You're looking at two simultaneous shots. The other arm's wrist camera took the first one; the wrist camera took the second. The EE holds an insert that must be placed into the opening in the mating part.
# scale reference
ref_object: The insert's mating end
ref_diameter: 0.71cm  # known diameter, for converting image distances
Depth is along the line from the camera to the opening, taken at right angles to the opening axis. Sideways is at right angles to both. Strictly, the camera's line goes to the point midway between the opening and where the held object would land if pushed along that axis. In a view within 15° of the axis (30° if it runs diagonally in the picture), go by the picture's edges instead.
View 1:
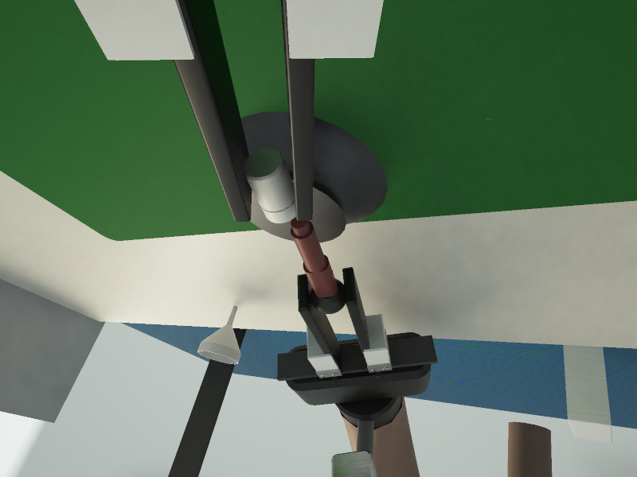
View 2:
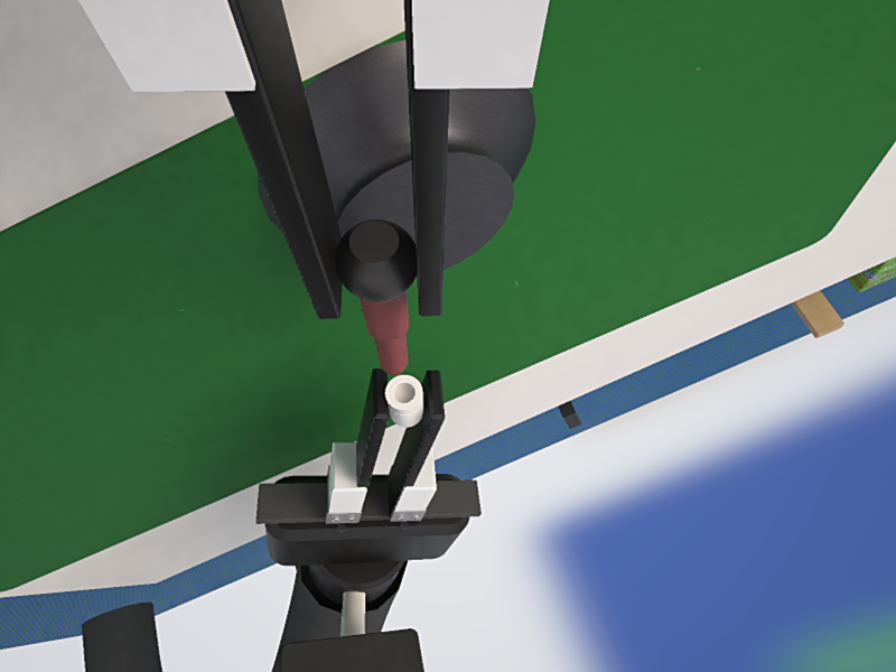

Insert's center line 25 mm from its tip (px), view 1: [311, 253]
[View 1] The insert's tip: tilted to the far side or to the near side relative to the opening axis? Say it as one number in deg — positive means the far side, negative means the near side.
0.0
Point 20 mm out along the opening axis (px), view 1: [295, 237]
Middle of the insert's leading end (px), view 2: [394, 366]
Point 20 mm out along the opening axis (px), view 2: [401, 373]
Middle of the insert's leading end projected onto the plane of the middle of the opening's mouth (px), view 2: [397, 381]
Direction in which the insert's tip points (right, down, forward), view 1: [-0.20, -0.55, -0.81]
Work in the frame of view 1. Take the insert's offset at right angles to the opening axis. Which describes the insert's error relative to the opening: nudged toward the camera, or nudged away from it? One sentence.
It's nudged away from the camera.
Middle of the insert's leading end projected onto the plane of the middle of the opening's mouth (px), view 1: [289, 197]
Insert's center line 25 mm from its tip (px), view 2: [389, 337]
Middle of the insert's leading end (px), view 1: [298, 221]
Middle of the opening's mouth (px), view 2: [404, 392]
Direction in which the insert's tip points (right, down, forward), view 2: [-0.02, 0.42, 0.91]
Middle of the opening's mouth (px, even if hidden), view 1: [282, 208]
